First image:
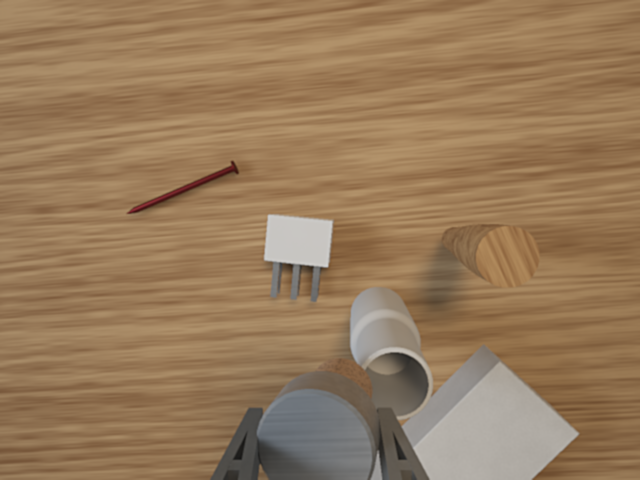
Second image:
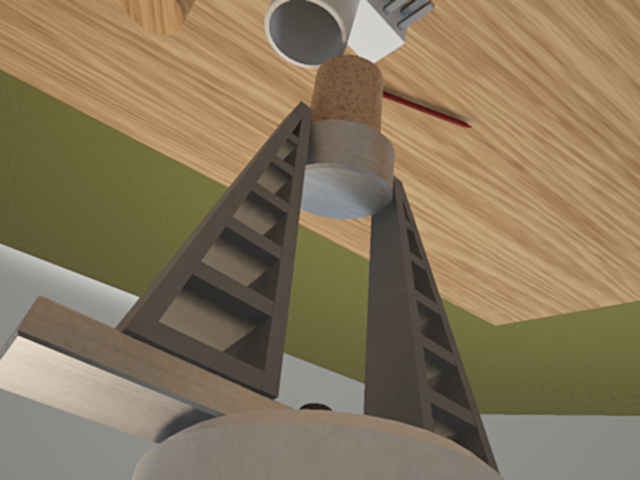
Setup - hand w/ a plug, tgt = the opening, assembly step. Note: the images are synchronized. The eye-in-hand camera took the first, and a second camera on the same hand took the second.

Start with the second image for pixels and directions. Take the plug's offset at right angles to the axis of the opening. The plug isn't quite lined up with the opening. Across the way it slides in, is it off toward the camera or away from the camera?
away
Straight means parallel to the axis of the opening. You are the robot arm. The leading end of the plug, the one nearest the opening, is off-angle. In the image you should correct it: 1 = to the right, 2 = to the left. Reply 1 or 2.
1
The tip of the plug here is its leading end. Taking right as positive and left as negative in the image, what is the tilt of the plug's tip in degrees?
-7.4°
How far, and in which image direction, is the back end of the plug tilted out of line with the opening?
7.4° to the right
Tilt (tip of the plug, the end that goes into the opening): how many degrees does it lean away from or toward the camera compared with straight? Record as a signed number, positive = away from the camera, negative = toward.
-3.6°
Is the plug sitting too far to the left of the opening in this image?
No
